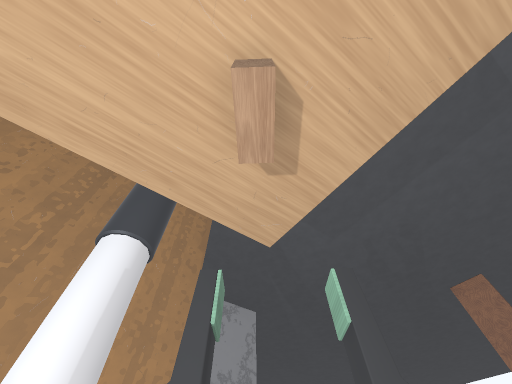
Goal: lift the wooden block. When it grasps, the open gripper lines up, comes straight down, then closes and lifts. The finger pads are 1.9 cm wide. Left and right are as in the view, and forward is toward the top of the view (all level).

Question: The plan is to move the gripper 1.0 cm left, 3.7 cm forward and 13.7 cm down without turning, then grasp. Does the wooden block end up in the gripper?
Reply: No

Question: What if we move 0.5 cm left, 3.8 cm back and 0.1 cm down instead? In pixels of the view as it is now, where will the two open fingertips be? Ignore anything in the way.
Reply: (220, 313) and (307, 312)

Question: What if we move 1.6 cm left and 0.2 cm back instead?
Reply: (194, 281) and (297, 280)

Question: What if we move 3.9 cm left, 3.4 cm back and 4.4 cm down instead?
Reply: (182, 254) and (253, 253)
